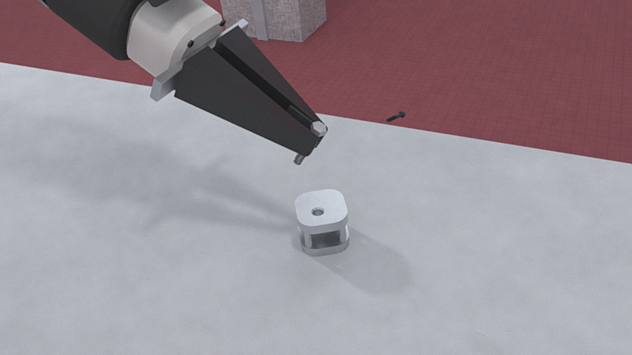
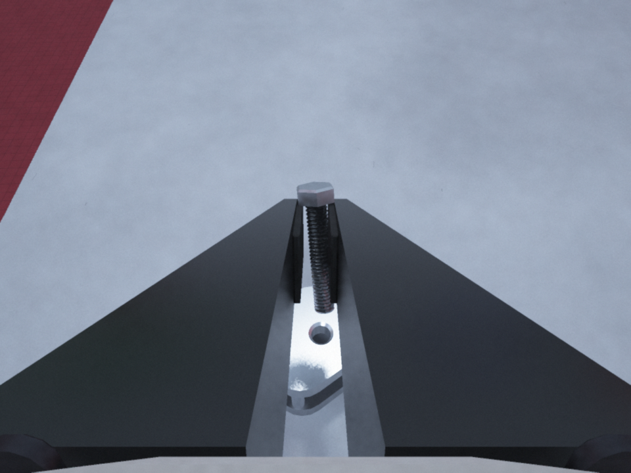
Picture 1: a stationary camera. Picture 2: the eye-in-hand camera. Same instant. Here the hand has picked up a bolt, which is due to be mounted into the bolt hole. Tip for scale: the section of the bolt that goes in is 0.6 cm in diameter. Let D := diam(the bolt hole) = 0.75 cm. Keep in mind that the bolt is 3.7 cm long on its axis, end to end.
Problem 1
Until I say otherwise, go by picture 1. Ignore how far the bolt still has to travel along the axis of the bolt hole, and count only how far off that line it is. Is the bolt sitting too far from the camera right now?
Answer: Yes

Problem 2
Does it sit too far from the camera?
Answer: Yes.

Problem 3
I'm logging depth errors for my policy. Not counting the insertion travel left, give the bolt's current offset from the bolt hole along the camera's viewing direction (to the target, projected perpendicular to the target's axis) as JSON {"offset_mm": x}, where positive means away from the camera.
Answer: {"offset_mm": 6.1}

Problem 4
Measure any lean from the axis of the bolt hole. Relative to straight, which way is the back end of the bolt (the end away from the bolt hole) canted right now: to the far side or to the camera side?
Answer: Camera side

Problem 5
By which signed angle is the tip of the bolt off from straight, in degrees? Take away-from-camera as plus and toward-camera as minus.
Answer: +14°

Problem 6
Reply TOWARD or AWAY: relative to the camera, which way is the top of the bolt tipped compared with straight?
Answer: TOWARD

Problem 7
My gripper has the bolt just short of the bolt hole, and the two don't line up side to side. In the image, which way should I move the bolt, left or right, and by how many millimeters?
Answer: Right, 10.5 mm

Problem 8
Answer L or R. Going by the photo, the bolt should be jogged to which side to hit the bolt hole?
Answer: R

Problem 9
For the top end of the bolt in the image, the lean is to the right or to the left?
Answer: right

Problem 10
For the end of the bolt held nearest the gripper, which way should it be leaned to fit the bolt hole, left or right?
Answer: left
